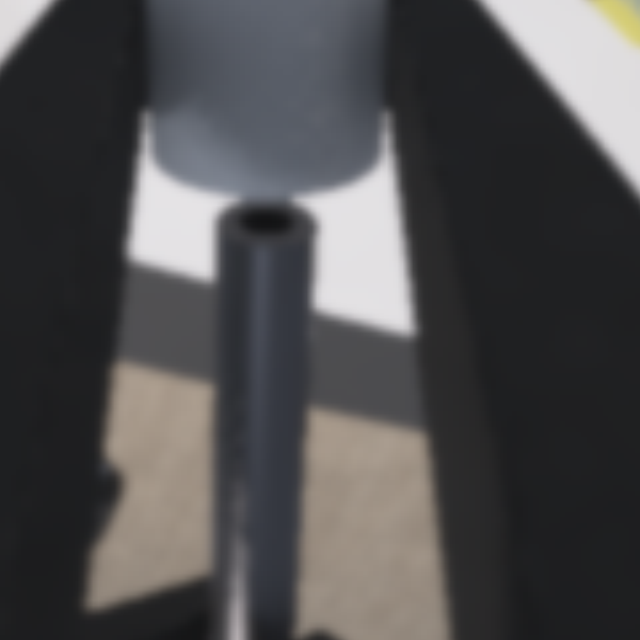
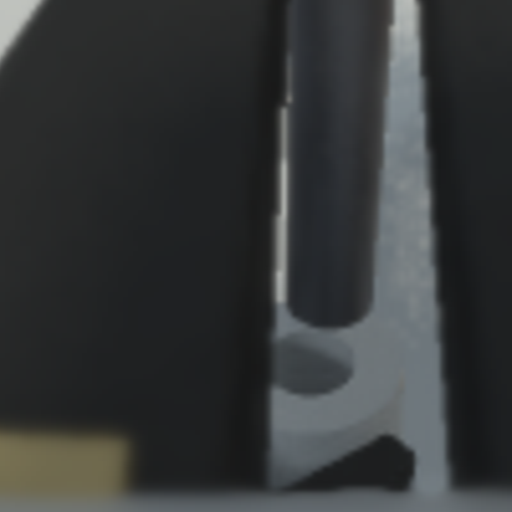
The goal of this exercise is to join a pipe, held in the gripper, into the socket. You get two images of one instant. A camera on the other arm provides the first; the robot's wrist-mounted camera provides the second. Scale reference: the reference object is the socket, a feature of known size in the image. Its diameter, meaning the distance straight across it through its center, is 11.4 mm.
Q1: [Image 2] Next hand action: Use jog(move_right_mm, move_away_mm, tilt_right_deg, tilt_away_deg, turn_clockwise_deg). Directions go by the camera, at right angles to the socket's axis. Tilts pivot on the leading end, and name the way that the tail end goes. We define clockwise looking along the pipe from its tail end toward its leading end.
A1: jog(-2.5, -2.1, -3, 0, 0)
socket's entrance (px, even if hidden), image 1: (266, 150)
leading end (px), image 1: (266, 221)
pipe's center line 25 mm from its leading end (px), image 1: (260, 416)
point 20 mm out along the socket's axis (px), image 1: (266, 324)
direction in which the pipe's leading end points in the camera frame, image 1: [0.03, -0.93, -0.38]
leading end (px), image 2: (328, 298)
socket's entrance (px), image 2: (310, 362)
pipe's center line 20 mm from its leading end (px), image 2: (334, 175)
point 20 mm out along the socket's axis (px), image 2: (306, 249)
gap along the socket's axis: 9.5 mm
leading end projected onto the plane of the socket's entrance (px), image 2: (330, 350)
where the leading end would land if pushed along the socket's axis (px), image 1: (266, 137)

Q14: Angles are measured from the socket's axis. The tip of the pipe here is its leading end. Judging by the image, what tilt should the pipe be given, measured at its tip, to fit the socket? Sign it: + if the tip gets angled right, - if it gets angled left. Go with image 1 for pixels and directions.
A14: -2°

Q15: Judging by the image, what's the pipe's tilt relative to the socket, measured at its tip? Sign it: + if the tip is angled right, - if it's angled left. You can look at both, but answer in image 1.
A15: 2°

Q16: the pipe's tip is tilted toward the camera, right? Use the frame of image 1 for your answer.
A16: yes

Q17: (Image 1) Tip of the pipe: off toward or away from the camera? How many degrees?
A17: Toward, 2°
